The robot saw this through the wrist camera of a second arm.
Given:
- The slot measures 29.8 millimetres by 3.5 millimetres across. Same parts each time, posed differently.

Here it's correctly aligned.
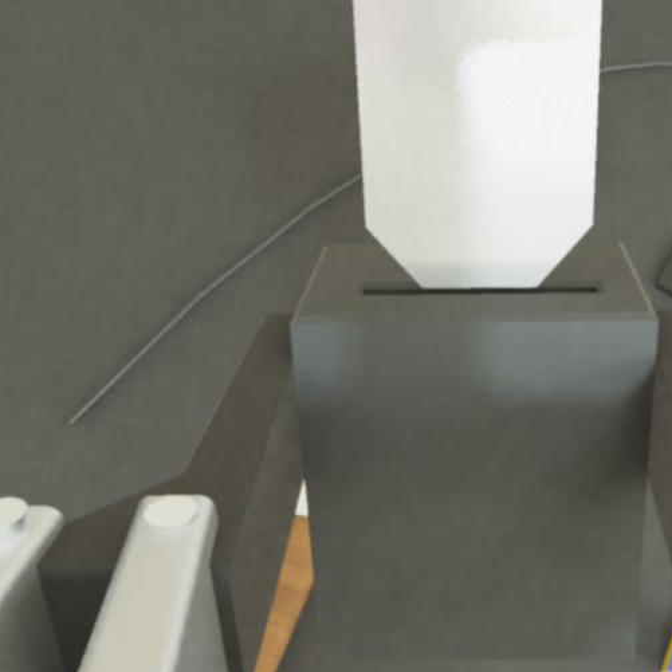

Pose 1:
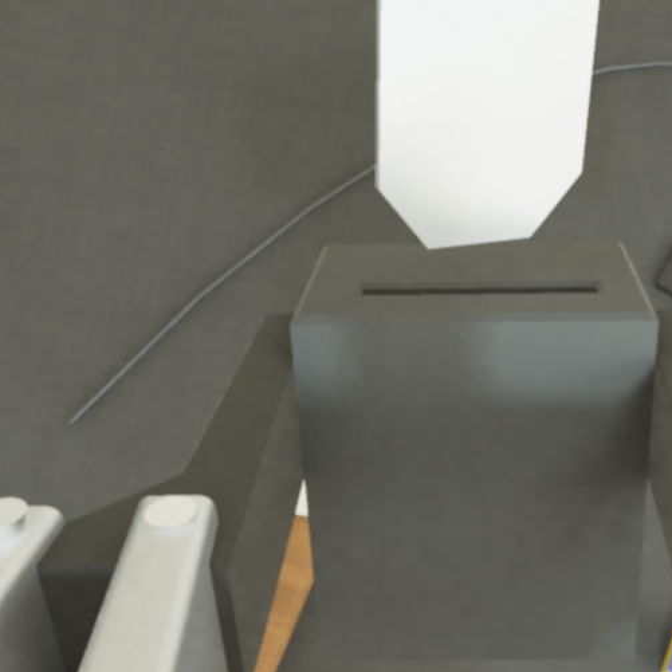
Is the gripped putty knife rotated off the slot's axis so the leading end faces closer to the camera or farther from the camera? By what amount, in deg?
farther, 2°
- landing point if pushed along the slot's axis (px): (479, 282)

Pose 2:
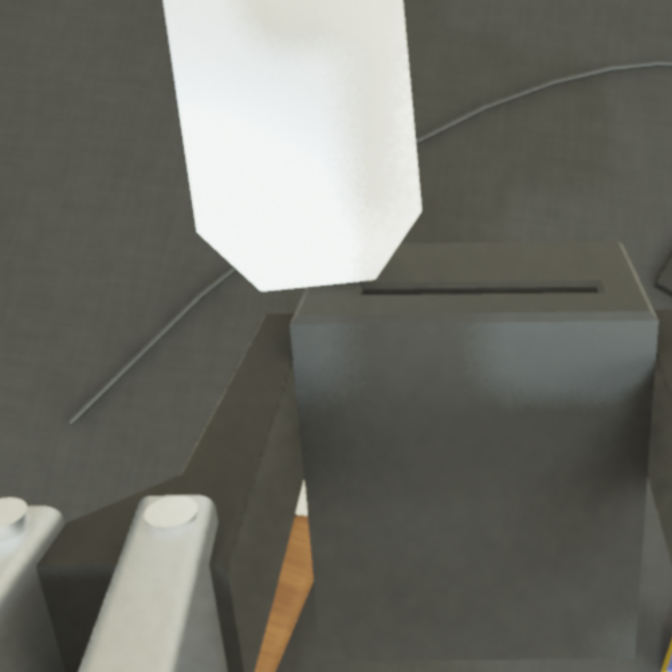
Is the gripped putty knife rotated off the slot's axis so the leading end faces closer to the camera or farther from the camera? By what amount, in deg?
closer, 10°
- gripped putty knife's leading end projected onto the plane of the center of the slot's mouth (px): (318, 287)

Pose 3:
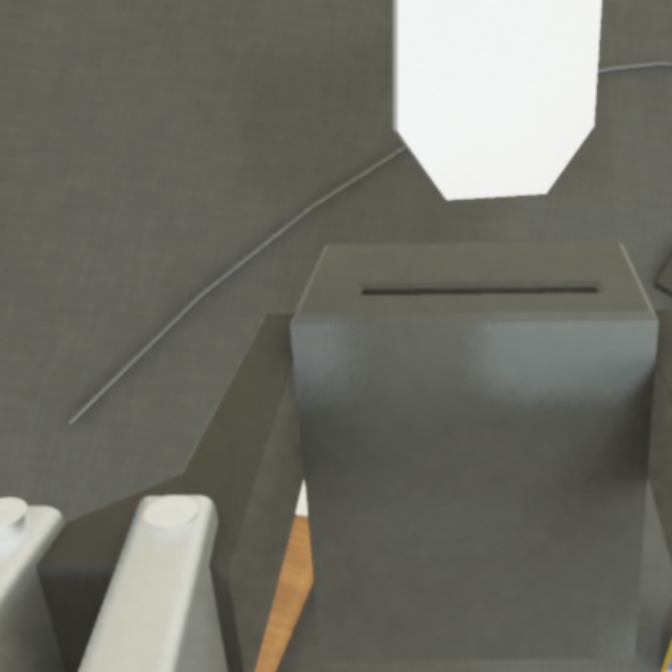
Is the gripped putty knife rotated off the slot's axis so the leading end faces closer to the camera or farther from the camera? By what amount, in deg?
closer, 6°
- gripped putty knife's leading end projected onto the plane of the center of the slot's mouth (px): (496, 287)

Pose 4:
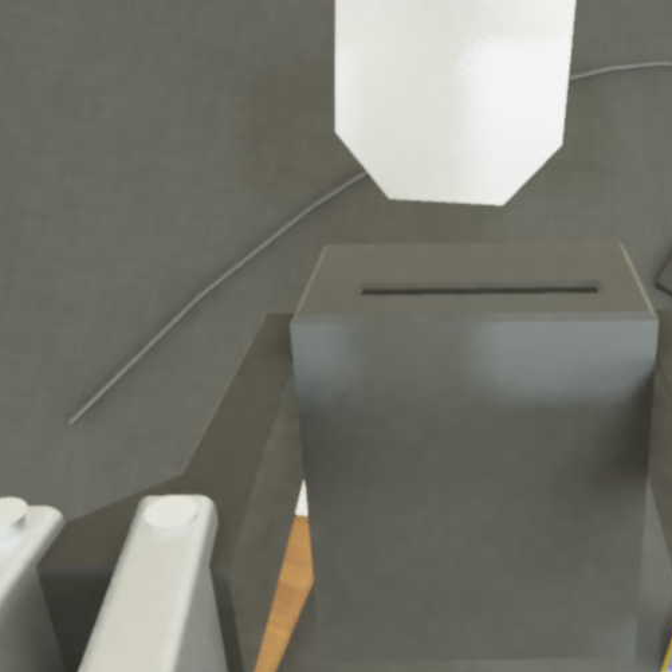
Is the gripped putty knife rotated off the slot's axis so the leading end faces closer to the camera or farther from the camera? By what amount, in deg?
farther, 2°
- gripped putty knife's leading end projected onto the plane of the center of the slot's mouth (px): (447, 275)
